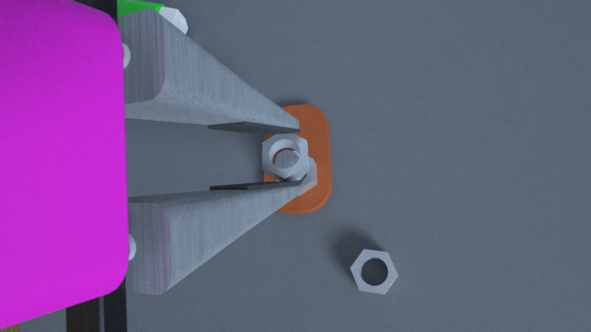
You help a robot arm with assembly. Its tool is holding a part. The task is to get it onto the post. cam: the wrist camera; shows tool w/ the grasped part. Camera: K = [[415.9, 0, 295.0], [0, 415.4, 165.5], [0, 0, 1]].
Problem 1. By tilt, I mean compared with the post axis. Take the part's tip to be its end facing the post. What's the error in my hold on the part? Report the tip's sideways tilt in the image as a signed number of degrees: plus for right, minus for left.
-10°
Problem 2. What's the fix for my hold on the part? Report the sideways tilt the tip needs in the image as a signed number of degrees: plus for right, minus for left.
10°
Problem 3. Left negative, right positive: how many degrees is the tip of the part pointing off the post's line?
-10°
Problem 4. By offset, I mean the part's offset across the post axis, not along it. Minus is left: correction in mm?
-2.5 mm
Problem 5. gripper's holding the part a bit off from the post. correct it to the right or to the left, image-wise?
to the left
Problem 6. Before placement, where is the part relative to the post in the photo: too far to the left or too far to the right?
It's too far to the right.
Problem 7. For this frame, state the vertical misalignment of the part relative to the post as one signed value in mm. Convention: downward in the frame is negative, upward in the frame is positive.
-2.7 mm
